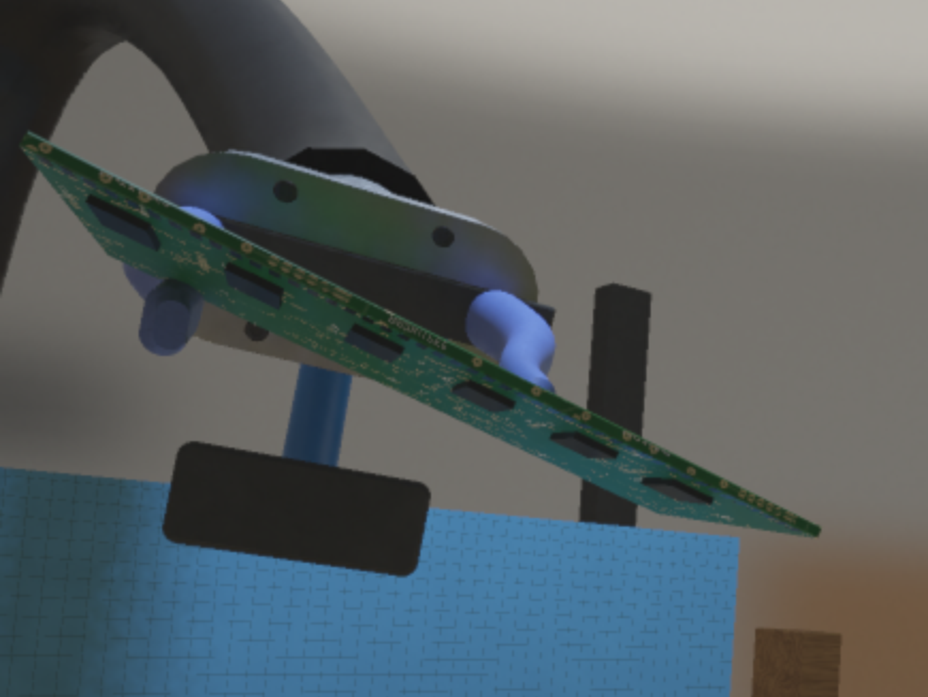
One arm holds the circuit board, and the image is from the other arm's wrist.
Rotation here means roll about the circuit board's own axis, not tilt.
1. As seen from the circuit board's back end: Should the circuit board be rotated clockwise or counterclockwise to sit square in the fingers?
clockwise
